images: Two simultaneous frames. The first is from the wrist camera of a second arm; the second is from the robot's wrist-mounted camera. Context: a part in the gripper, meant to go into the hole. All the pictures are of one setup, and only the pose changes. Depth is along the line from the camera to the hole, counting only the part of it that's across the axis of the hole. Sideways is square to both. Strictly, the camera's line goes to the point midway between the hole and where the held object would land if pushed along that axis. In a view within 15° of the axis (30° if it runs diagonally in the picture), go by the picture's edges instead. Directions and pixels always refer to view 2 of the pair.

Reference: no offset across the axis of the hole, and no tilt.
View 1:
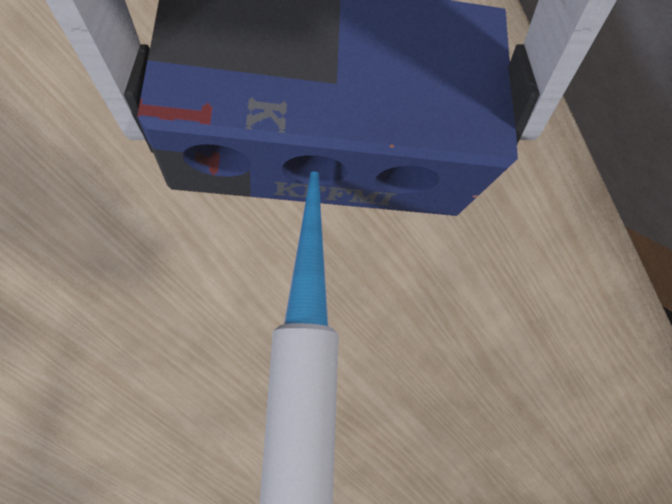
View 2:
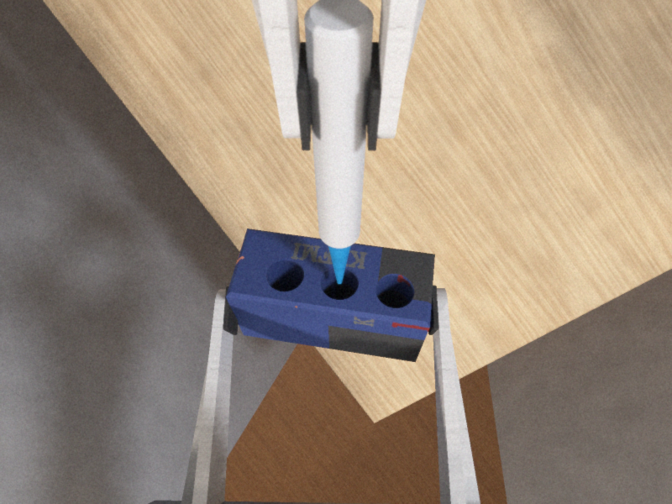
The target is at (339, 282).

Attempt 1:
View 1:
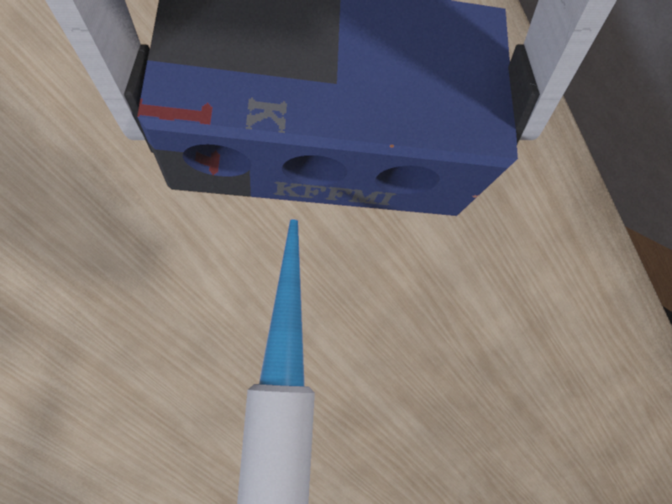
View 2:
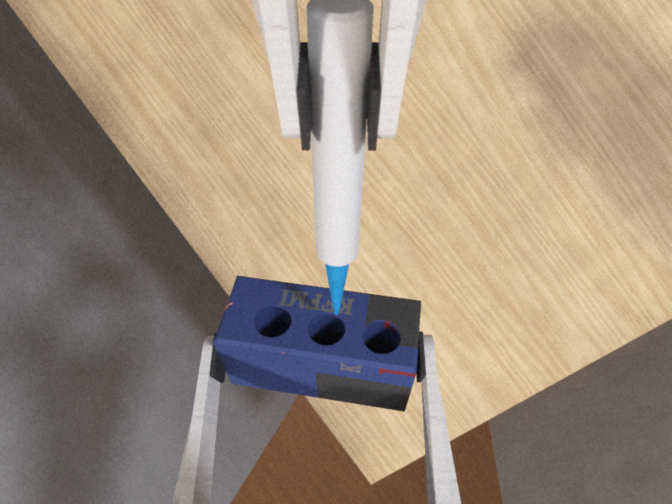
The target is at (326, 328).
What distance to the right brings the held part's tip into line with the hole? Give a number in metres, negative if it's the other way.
-0.004

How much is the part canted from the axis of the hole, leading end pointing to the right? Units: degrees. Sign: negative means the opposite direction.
-0.8

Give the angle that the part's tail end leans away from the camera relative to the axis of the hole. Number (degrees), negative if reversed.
+2.6
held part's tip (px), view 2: (336, 312)
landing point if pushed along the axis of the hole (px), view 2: (336, 328)

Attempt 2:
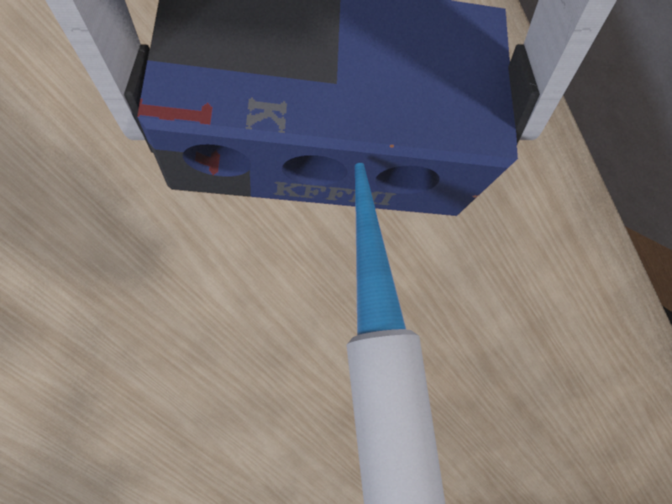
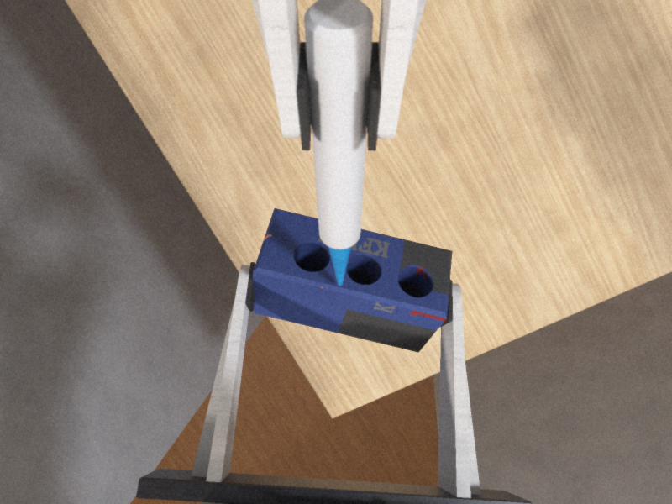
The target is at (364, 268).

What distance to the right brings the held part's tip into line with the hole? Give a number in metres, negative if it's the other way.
+0.006

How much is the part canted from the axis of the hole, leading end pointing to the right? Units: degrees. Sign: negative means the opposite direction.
+7.9
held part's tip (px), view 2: (340, 283)
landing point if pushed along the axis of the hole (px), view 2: (339, 287)

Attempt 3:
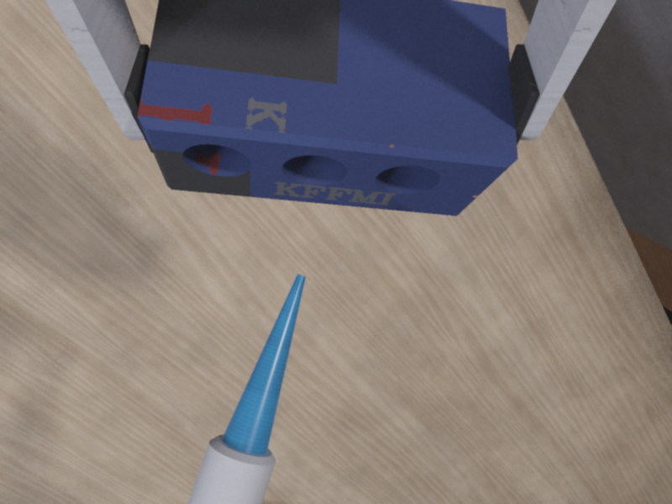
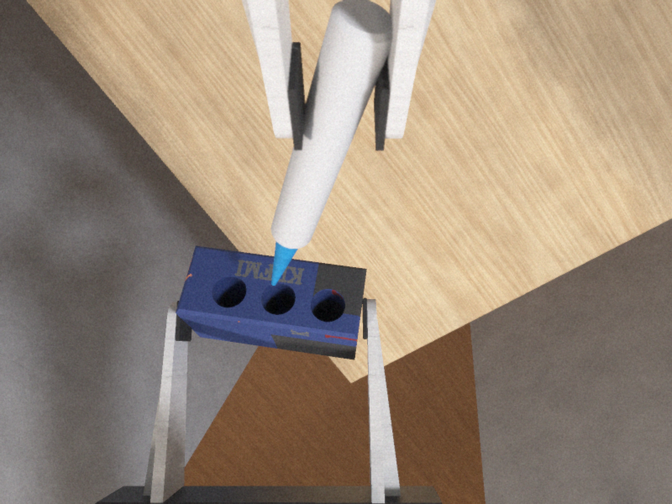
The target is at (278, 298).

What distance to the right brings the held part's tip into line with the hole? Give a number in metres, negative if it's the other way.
0.000

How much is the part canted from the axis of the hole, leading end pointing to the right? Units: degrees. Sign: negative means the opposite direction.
-17.5

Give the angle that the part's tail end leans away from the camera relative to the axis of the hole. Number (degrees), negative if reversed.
+1.7
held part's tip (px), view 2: (273, 283)
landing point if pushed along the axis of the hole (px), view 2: (281, 304)
